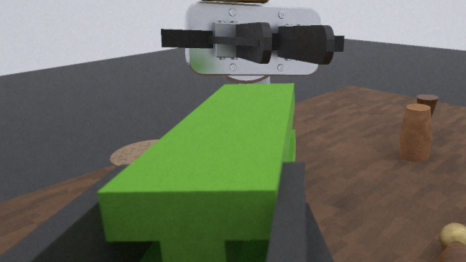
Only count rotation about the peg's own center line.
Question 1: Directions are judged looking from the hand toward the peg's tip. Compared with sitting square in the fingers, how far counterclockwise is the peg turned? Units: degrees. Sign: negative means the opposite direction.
0
